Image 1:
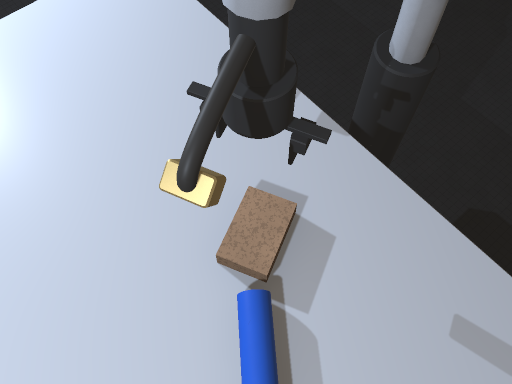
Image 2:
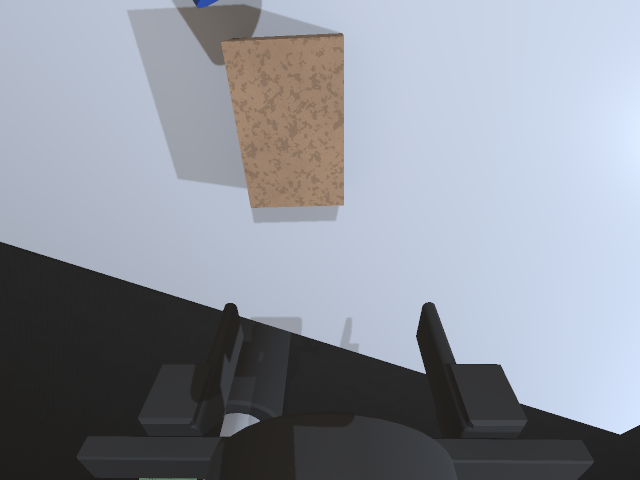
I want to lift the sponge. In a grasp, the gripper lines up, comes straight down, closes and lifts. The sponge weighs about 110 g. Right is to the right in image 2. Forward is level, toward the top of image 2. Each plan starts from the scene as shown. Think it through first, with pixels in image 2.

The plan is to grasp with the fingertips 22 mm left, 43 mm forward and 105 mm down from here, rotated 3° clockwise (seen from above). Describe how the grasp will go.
Open fingertips: (230, 128) and (351, 132)
Their height above the table: 14 mm
Way in: clear.
The fingers overlap it by 11 mm from their tips.
Width at the pads: 59 mm
Once gripped, the pads press on it head-on.
Weight: about 110 g
Center of mass: (292, 127), 1 mm horizontally from the middle of where it's gripped
The pads can hold that.
Answer: It's held firmly, and lifts cleanly.

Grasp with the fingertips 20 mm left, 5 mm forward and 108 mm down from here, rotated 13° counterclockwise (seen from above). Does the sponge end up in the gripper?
Open fingertips: (247, 199) and (351, 176)
Their height above the table: 12 mm
Way in: clear.
The fingers overlap it by 14 mm from their tips.
Width at the pads: 61 mm
Once gripped, the pads press on it about 5° from head-on.
Weight: about 110 g
Center of mass: (292, 127), 39 mm horizontally from the middle of where it's gripped
The pads can hold that.
Answer: Yes

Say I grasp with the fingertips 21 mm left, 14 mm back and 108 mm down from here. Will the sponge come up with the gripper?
Open fingertips: (246, 214) and (348, 213)
Their height above the table: 11 mm
Way in: clear.
Between the pads: nothing. They close 2 mm to the side of it.
Answer: No

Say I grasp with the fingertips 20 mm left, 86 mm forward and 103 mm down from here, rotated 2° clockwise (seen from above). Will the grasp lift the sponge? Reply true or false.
Open fingertips: (220, 44) and (359, 47)
Their height above the table: 16 mm
Way in: clear.
The fingers overlap it by 10 mm from their tips.
Width at the pads: 58 mm
Once gripped, the pads press on it head-on.
Weight: about 110 g
Center of mass: (292, 127), 40 mm horizontally from the middle of where it's gripped
The pads can hold that.
Answer: true

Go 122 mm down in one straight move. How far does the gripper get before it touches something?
Path of the gripper's tip: (329, 321) to (328, 186)
Height above the table: 119 mm to -3 mm
After 94 mm, a finger hits the sponge at (267, 191).
Answer: About 94 mm
